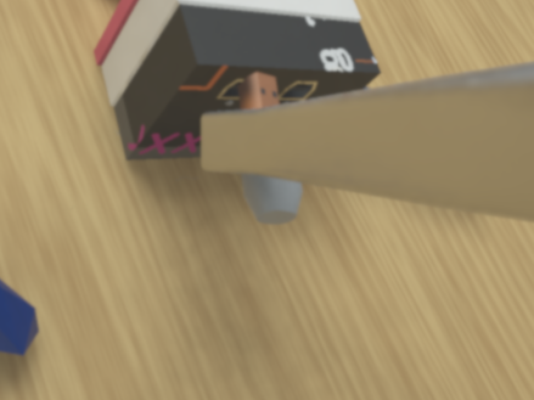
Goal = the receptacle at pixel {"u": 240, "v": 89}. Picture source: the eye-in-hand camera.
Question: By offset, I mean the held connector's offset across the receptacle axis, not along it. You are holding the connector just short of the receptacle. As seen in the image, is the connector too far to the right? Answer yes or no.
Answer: Yes

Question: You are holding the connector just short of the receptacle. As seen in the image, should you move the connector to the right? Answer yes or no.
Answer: No

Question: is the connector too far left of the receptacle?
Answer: no

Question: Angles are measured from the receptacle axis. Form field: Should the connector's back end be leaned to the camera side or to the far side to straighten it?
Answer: The back end should be leaned 6° to the far side.

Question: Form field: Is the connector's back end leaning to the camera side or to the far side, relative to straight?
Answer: The back end leans 6° to the camera side.

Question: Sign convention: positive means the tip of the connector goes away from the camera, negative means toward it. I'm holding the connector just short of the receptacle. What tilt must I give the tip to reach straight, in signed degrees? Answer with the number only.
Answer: -6

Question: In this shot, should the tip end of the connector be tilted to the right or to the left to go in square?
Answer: It should be tilted to the left.

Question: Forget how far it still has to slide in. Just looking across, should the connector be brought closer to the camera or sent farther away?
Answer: farther away

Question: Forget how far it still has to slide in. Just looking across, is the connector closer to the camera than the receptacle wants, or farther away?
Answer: closer
